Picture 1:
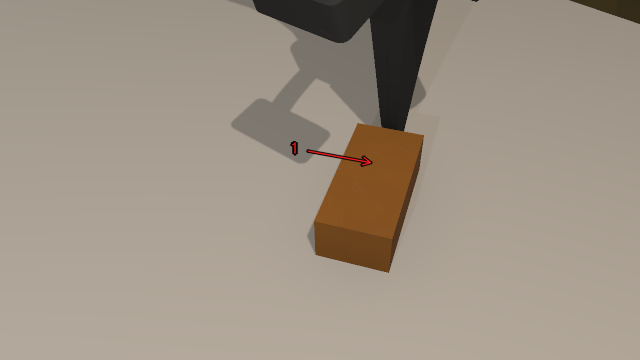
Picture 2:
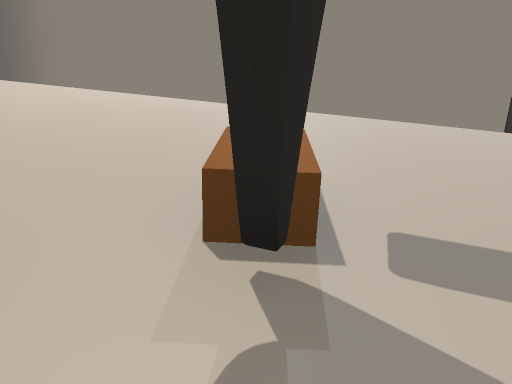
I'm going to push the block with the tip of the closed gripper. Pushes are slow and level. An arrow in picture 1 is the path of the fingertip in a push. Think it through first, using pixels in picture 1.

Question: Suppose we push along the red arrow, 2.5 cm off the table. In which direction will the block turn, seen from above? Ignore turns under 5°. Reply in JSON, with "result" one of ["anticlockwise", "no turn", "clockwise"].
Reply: Center of mass: [372, 192]
Path: [307, 151] to [370, 162]
Looking along the push, its line passes 1.4 cm left of the center of mass.
Pushing on the left turns it clockwise.
Answer: {"result": "clockwise"}
